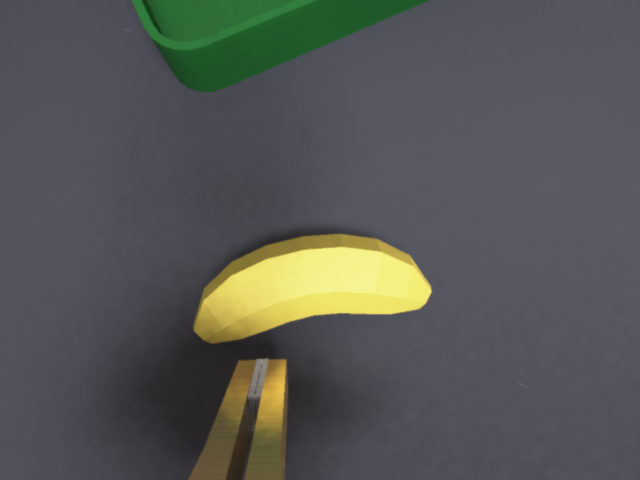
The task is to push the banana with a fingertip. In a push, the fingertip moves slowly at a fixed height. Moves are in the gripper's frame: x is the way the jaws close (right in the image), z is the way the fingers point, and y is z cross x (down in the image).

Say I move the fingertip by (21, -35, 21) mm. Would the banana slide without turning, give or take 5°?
No

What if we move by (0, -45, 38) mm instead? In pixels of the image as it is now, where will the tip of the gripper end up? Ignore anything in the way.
(269, 232)
